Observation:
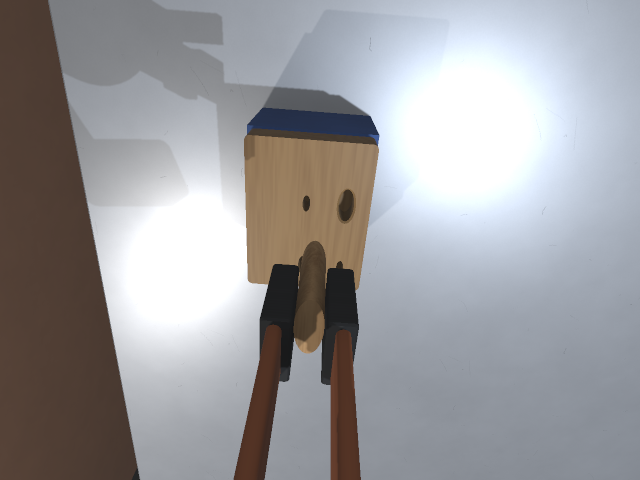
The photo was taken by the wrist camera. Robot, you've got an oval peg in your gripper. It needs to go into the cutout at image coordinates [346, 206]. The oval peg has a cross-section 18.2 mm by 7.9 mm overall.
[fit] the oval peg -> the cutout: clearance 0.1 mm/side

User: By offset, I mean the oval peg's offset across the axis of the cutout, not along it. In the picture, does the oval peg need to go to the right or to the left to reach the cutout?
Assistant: It needs to go to the right.
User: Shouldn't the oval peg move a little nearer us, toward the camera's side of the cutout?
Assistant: No
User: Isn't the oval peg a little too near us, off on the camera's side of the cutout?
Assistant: Yes
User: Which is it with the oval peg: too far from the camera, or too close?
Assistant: Too close to the camera, 15.2 mm.
